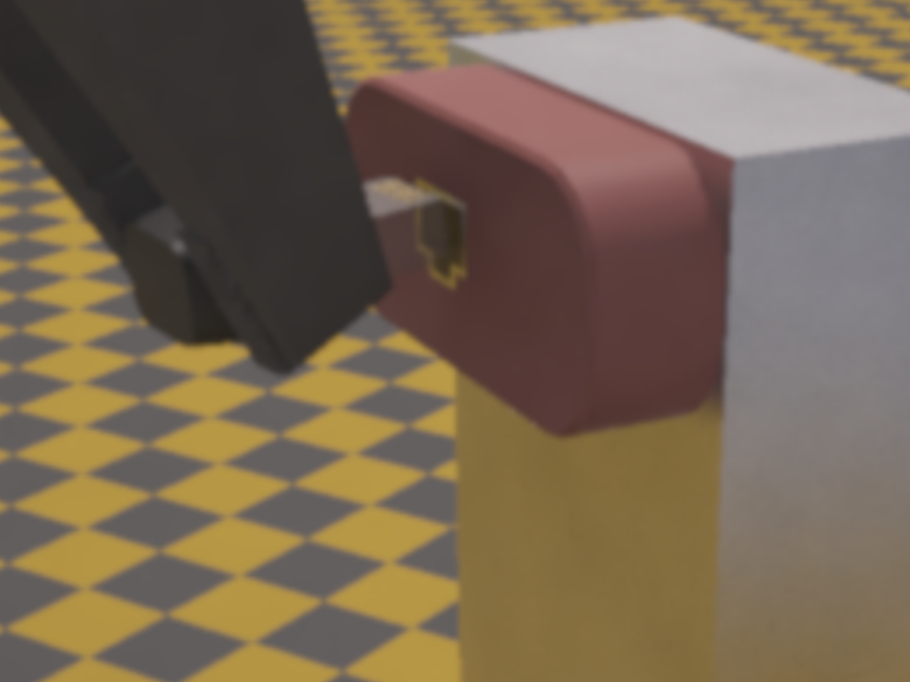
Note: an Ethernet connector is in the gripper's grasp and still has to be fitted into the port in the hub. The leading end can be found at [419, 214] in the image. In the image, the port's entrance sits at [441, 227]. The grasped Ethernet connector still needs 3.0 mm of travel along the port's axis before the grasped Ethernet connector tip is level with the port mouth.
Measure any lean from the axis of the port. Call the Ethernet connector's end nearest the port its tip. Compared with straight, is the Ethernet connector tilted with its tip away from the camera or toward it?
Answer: It's tilted with its tip away from the camera.
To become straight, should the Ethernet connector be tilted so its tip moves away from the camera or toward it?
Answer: It should be tilted so its tip moves toward the camera.
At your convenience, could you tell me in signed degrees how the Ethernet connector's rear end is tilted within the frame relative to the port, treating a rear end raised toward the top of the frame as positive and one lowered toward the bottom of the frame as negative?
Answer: -7°
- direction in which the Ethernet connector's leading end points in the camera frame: [0.82, -0.32, 0.47]
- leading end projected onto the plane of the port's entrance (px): [443, 211]
